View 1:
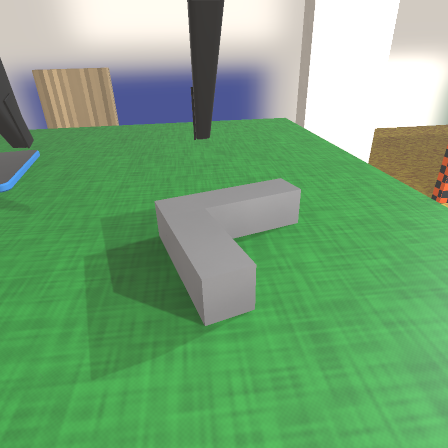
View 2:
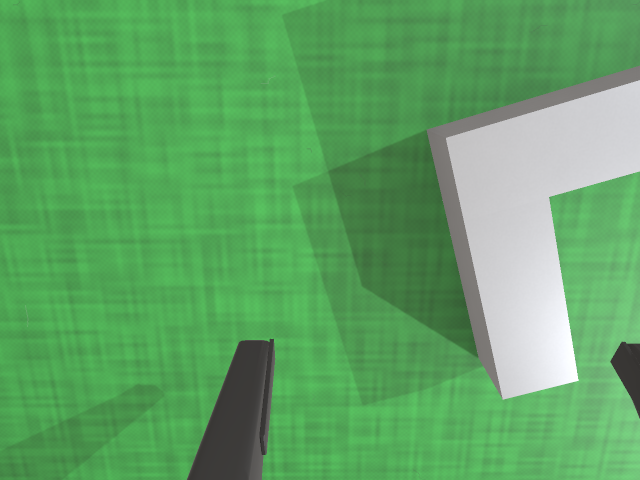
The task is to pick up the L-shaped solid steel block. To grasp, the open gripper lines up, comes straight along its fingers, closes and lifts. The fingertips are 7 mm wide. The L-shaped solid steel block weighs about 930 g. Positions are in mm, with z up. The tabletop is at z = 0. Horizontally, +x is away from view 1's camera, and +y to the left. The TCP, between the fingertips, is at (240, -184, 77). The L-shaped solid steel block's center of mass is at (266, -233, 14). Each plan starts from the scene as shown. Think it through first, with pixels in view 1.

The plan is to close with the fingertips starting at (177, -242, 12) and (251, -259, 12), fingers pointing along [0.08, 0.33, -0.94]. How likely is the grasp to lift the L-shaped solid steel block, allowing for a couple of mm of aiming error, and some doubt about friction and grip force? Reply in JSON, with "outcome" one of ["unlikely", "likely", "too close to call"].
Open fingertips: (241, 336) and (264, 240)
Their height above the table: 12 mm
Way in: clear.
The fingers overlap it by 11 mm from their tips.
They meet a corner or a slope.
That's too steep for friction to hold.
Answer: {"outcome": "unlikely"}

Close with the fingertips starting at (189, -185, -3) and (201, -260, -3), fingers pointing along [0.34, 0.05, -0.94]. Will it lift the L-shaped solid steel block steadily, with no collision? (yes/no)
Open fingertips: (116, 342) and (277, 320)
Their height above the table: -3 mm
Way in: a finger hits the table at (112, 346).
Answer: no

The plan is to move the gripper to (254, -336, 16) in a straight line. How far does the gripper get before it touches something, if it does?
Path of the gripper's tip: (114, 140) to (390, 229)
Height above the table: 77 mm to 16 mm
Nothing is in the way.
Answer: All the way
